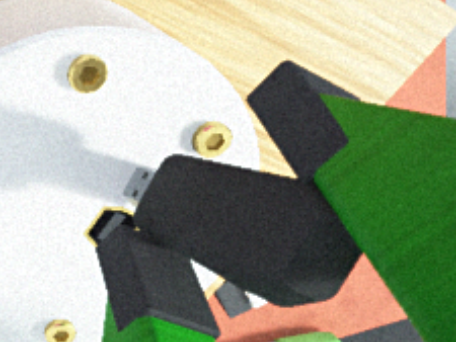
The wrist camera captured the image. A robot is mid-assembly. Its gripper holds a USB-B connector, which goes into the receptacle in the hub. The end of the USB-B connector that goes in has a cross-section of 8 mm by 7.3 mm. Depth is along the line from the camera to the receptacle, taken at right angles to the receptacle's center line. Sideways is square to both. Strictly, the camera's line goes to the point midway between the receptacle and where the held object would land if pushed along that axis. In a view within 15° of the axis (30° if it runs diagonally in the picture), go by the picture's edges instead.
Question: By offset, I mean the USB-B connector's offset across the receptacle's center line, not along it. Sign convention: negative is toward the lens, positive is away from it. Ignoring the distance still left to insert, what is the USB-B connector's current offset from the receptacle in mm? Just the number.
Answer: -5.0
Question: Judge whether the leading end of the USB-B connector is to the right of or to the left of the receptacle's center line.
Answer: right
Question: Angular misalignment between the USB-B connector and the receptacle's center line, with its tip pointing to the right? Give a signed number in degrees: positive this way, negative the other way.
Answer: -11
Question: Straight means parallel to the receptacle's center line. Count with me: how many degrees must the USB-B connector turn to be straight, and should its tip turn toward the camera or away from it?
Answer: 14 degrees, toward the camera.
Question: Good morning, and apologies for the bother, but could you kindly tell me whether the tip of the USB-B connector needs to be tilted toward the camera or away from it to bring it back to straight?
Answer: Toward
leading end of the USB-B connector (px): x=146, y=188
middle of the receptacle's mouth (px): x=112, y=229
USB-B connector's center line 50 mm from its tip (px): x=322, y=256
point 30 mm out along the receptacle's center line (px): x=167, y=327
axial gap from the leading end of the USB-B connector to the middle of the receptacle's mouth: 1.3 mm
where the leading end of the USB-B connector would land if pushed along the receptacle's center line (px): x=143, y=185
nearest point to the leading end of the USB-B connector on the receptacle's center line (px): x=114, y=232
